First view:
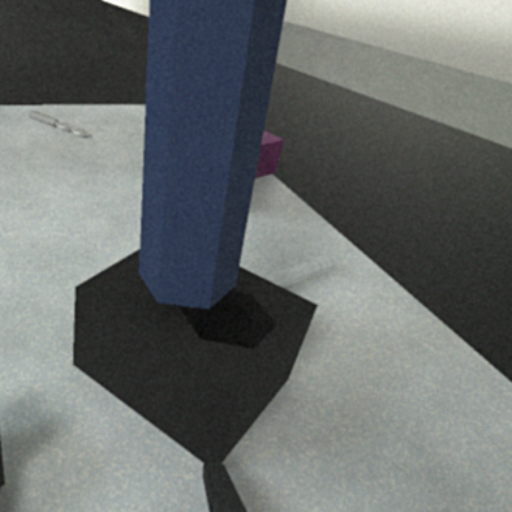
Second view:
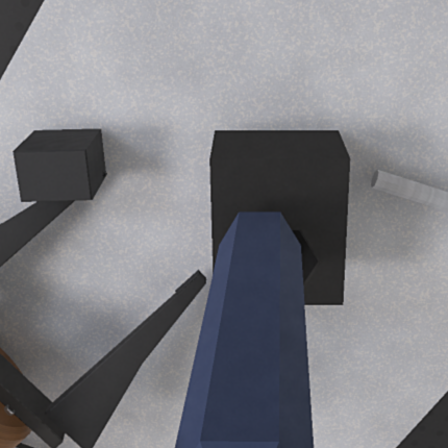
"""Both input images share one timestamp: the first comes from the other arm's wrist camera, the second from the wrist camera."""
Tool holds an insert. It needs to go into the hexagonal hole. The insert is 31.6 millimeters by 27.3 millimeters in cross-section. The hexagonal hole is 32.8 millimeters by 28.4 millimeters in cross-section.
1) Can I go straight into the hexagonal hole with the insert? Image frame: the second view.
No. Tilt the insert's rear end 2 degrees right and 3 degrees away from the camera, pivoting on its tip. Move the insert 6.9 mm right and 13.8 mm away from the camera. Then slide it straight in.
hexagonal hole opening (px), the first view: [228, 313]
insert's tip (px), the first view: [186, 281]
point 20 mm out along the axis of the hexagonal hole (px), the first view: [240, 264]
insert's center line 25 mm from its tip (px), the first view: [193, 214]
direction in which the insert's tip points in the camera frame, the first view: [-0.02, 0.82, 0.57]
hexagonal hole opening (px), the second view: [278, 262]
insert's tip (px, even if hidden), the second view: [260, 243]
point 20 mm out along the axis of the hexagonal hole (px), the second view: [280, 287]
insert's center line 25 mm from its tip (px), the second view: [257, 272]
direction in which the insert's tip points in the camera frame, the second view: [0.01, -0.30, 0.95]
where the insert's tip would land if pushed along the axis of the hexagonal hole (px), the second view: [259, 233]
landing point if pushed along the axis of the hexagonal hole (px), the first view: [182, 304]
